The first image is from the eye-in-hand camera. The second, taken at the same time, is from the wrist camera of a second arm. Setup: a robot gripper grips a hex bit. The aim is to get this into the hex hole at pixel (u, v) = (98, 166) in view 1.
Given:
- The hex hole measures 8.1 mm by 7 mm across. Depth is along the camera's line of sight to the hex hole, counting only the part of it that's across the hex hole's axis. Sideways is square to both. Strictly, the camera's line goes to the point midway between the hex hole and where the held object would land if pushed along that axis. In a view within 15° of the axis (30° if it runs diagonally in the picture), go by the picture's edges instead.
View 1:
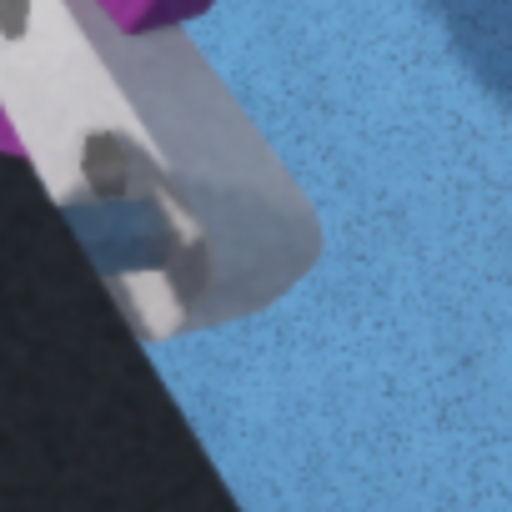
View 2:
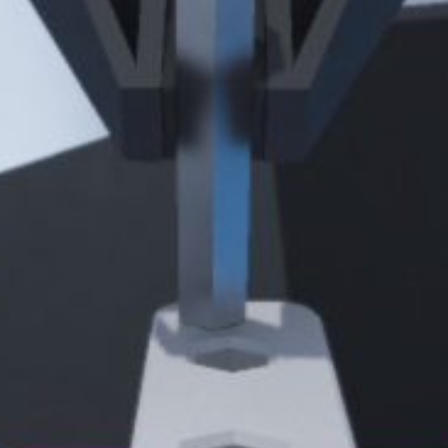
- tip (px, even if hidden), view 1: (149, 233)
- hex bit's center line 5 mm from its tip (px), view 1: (110, 237)
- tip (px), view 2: (212, 317)
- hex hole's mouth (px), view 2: (231, 353)
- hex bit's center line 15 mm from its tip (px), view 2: (213, 172)
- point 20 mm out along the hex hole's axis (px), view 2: (236, 135)
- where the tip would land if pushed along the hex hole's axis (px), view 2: (212, 322)
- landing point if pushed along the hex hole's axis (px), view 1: (152, 233)
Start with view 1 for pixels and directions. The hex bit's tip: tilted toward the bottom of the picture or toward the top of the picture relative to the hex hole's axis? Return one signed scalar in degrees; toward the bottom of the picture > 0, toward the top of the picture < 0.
+5.1
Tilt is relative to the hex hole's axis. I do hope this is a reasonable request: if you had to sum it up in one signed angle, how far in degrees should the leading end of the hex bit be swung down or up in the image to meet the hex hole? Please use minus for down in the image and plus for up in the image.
+5.1°
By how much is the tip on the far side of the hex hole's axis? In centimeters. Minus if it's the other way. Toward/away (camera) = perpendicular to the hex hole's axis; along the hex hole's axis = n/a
-0.57
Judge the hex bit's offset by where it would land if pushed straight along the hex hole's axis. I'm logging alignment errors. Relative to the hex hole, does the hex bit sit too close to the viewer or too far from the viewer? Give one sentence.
It sits too close to the viewer.
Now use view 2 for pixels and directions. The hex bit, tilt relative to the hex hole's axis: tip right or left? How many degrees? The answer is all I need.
0.1° right
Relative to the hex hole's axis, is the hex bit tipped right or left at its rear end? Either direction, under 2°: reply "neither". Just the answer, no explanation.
neither
